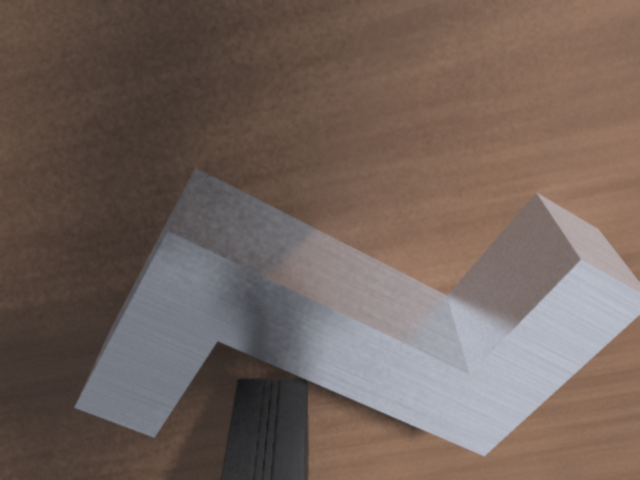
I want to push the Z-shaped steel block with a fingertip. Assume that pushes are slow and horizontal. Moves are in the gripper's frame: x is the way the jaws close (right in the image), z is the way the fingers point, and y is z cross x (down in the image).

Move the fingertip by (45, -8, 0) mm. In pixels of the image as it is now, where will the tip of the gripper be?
(494, 393)

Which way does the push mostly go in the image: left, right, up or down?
right

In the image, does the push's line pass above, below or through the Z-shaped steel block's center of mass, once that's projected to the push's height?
Below it

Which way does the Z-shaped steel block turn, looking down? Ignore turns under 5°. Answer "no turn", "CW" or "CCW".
CCW
